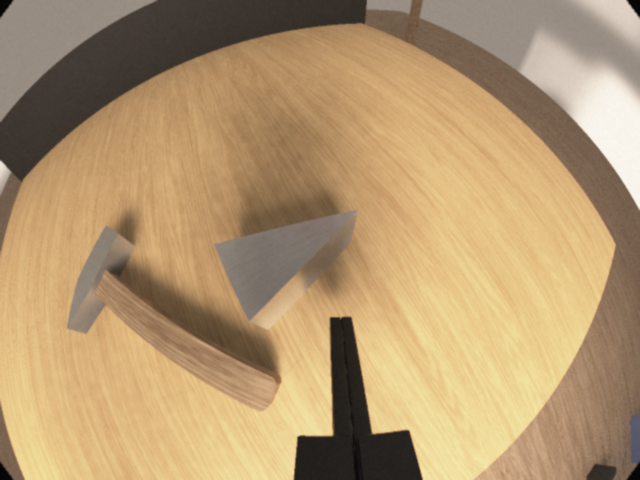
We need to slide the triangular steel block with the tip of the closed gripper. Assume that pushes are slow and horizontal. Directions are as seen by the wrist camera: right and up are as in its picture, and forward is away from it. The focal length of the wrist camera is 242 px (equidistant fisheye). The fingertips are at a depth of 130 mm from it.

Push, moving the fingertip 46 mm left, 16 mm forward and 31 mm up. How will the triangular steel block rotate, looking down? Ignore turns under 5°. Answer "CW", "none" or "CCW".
CW

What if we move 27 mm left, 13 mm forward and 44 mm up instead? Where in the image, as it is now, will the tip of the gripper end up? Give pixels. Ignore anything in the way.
(292, 242)

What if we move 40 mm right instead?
(408, 318)
